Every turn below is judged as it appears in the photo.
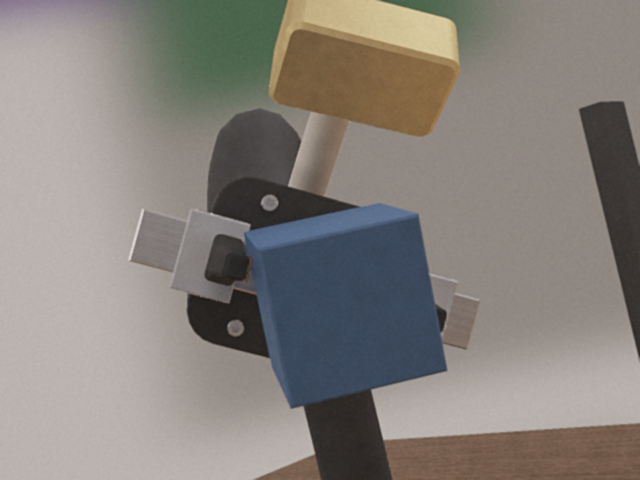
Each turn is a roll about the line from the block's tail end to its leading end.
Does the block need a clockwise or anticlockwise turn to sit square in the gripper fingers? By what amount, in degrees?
clockwise, 27.3 degrees
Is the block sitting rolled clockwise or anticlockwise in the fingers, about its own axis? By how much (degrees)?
anticlockwise, 27.3 degrees
